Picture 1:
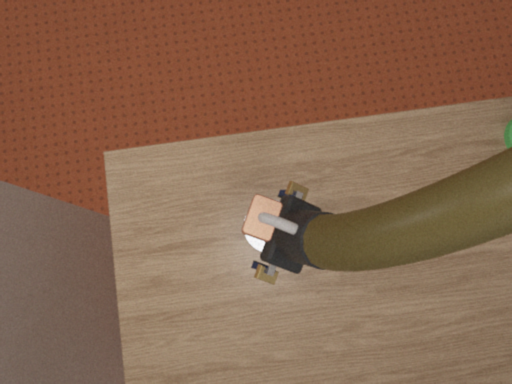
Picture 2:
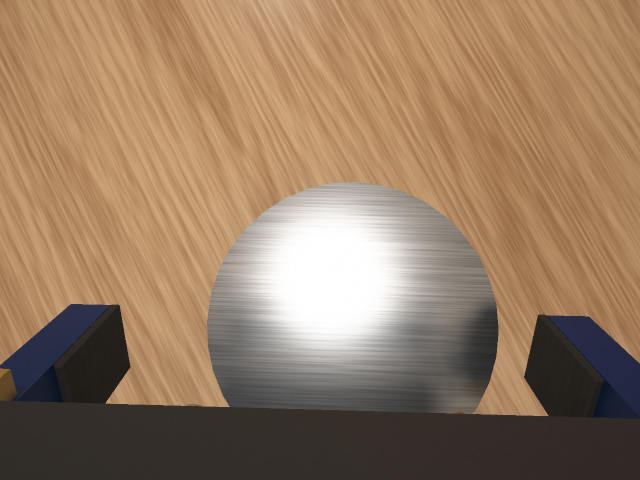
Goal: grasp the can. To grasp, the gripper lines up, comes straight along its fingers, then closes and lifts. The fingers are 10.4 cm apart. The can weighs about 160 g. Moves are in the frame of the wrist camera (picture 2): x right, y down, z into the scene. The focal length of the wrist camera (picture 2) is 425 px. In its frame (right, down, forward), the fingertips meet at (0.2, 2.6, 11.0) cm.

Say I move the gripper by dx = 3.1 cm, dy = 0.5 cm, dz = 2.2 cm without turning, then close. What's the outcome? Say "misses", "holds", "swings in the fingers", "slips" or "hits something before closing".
hits something before closing
